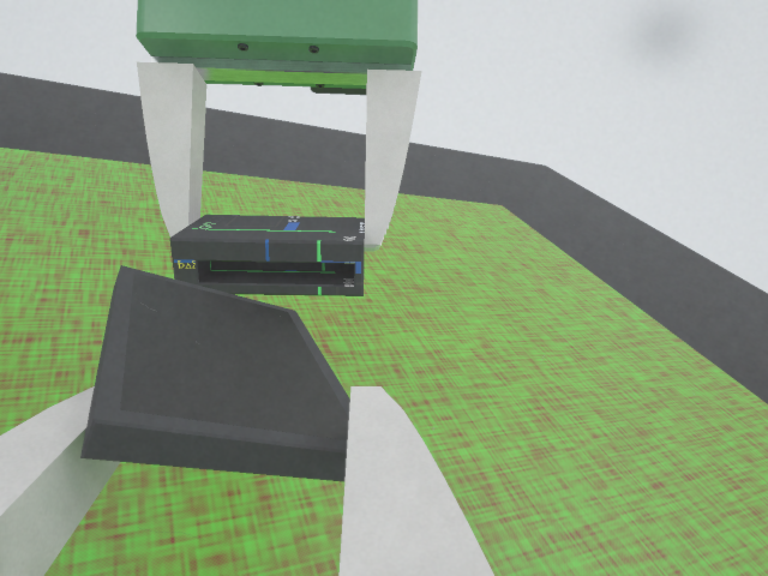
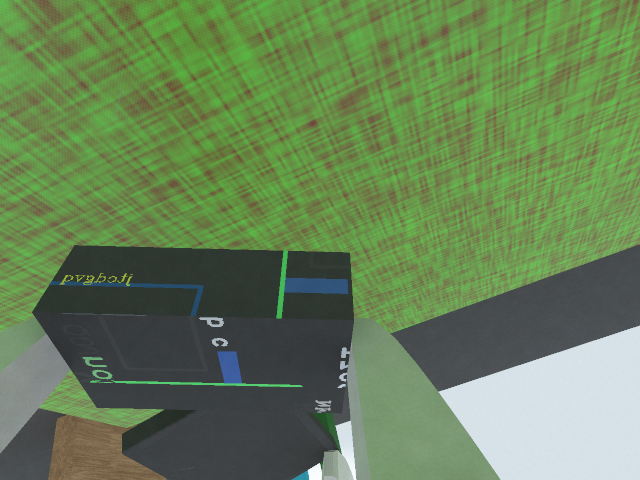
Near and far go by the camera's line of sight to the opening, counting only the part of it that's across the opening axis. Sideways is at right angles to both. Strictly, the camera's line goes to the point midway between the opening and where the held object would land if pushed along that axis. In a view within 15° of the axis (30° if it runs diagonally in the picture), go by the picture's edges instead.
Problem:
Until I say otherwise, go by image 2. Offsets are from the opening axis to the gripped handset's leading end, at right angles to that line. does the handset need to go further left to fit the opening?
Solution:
no
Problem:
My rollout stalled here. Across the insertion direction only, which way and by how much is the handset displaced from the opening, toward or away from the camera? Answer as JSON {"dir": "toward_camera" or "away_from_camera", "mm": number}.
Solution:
{"dir": "away_from_camera", "mm": 11.0}
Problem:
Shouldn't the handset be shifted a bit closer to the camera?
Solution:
Yes
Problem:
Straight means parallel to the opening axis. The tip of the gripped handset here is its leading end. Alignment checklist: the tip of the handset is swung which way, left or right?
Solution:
left
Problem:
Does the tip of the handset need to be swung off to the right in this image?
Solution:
Yes.
